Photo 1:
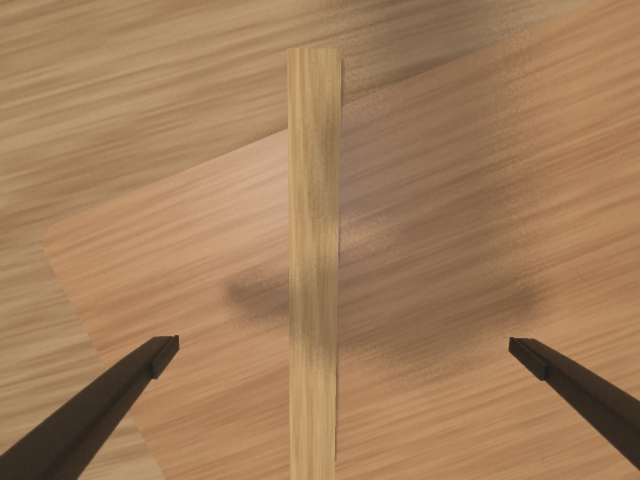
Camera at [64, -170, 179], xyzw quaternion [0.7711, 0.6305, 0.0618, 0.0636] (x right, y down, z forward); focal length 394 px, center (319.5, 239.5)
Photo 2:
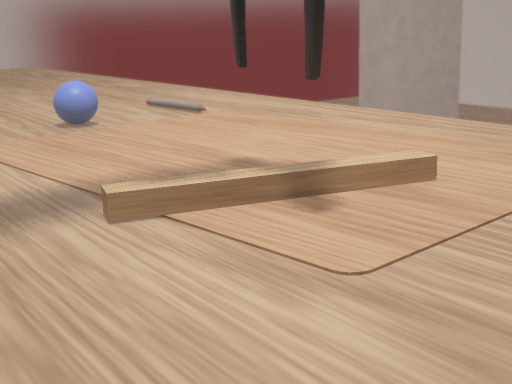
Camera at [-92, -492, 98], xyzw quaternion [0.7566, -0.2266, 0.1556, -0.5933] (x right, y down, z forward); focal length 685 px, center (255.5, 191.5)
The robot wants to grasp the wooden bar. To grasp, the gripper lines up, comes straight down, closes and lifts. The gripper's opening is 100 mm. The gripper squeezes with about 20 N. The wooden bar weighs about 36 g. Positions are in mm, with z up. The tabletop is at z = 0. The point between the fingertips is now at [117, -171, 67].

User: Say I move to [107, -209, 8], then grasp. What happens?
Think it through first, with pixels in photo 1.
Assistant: Open fingertips: [136, 278] and [359, 280]
Their height above the table: 8 mm
Way in: clear.
The fingers overlap it by 7 mm from their tips.
Width at the pads: 20 mm
Once gripped, the pads press on it head-on.
Weight: about 36 g
Center of mass: [313, 281], 1 mm horizontally from the middle of where it's gripped
The pads can hold that.
Answer: It's held firmly, and lifts cleanly.

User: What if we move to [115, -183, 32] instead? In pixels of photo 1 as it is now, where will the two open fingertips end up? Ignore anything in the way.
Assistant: [178, 302] and [433, 304]

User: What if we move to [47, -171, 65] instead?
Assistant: [115, 103] and [476, 108]
